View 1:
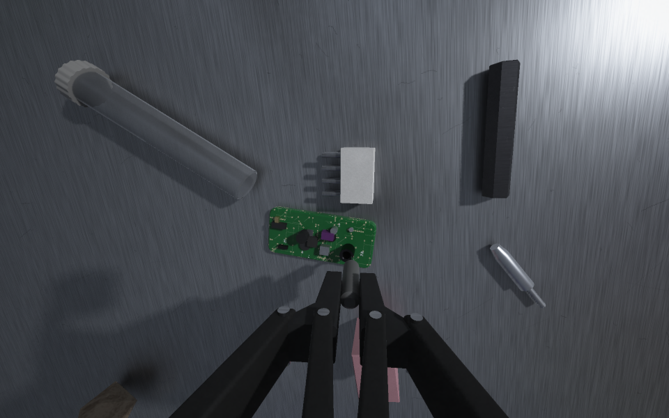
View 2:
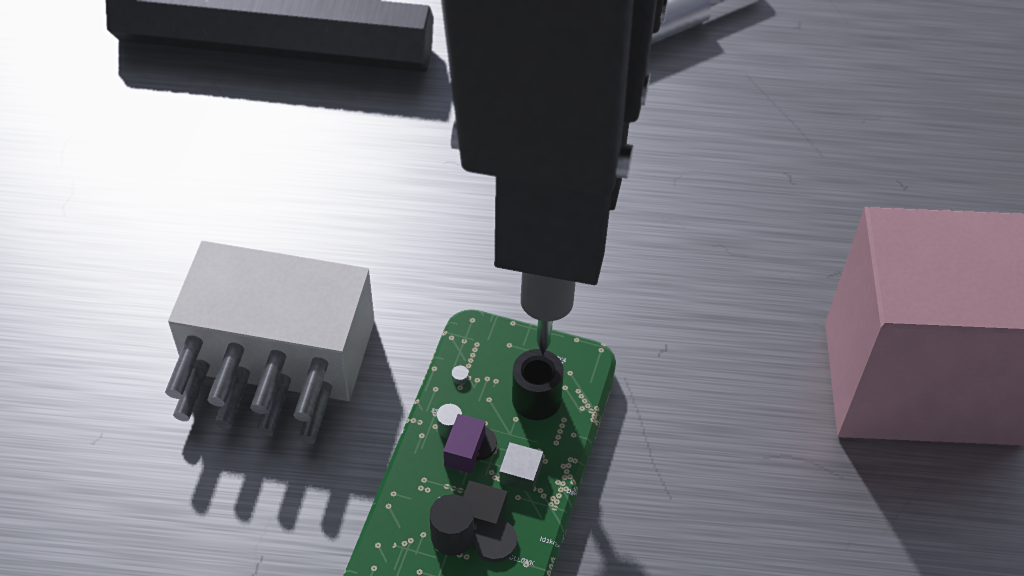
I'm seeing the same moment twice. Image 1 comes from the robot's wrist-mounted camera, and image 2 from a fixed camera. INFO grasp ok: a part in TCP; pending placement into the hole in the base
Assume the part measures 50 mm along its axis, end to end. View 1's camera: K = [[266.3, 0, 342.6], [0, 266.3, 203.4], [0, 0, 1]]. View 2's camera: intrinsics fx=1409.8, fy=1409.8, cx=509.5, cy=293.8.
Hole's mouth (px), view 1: x=346, y=255
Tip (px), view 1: x=351, y=256
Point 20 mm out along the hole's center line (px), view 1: x=341, y=270
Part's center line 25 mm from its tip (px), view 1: x=350, y=275
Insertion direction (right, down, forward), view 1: [0.15, -0.23, 0.96]
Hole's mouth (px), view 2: x=538, y=370
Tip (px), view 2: x=542, y=354
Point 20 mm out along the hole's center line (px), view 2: x=541, y=305
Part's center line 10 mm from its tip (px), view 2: x=545, y=318
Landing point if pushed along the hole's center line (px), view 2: x=542, y=355
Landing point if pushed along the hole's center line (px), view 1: x=351, y=256

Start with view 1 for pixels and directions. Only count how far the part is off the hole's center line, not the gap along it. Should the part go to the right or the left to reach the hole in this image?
The left

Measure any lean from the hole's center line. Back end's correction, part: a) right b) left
b
